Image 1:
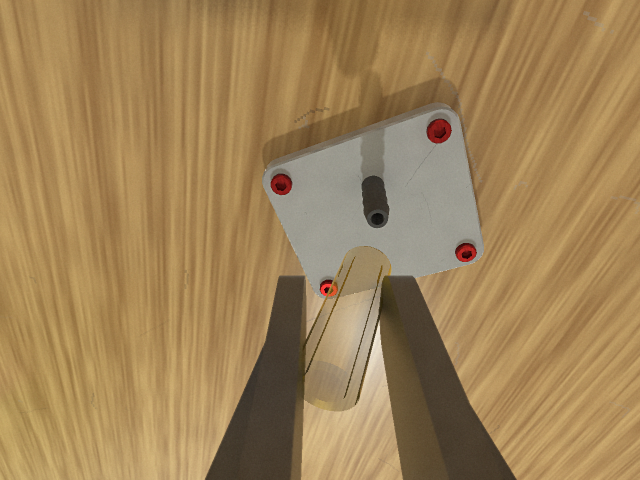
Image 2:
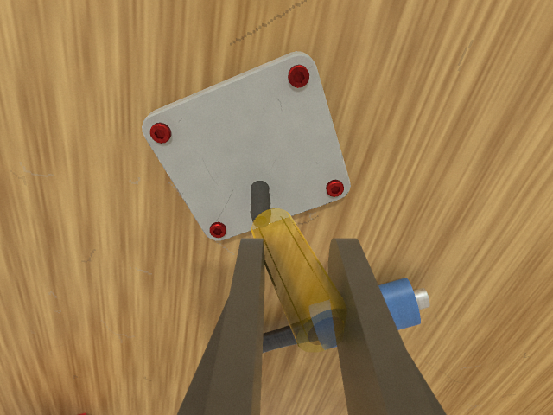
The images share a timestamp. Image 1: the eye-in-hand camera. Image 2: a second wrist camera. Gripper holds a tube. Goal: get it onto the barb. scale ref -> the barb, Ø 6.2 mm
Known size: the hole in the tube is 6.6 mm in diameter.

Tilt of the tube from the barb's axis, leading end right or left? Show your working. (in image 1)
Leading end at [366, 266]
30 mm back along its center line: [327, 377]
If it were straight, that would be at [375, 385]
The difference has a component of 47.2 px left
At about 6.83 px/mm, that's 47.2 / 6.83 = 6.9 mm
Its back end leans asin(6.9 / 30) = 13° that way, so its leading end points right
Answer: Right

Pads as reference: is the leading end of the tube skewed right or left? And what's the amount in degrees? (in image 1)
17 degrees right

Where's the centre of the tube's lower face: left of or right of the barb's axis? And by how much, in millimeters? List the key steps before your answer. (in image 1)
Leading end at [366, 266], barb at [377, 219]
Gap along the axis ≈ 11.0 mm
Pushed straight on, it lands at [364, 239]
Its miss has a component of 14.6 px left
Scale that way ≈ 4.34 px/mm
Offset = 14.6 / 4.34 = 3.4 mm
Answer: 3.4 mm left

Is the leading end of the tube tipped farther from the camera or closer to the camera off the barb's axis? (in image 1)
Farther

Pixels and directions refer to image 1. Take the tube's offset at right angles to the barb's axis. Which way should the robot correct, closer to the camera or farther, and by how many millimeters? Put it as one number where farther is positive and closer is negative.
-5.1 mm

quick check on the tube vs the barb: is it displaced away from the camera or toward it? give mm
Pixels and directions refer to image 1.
away from the camera, 5.1 mm
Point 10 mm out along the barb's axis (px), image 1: [380, 241]
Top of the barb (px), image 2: [261, 220]
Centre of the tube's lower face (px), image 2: [272, 226]
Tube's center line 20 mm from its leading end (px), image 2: [301, 282]
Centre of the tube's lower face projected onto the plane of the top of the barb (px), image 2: [269, 203]

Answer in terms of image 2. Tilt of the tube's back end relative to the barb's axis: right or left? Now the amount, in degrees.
14 degrees right

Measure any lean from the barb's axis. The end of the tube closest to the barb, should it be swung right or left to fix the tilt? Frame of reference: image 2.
It should be swung right.
